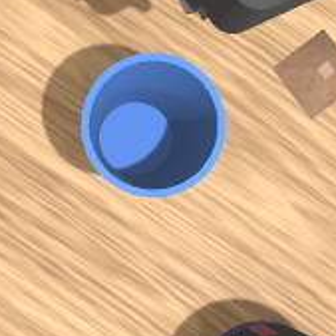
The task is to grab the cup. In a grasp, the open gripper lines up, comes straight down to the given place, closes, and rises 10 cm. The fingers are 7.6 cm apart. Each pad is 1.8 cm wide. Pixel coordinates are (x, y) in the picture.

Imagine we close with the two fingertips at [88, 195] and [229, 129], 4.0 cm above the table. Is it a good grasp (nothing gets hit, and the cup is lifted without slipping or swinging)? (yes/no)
yes
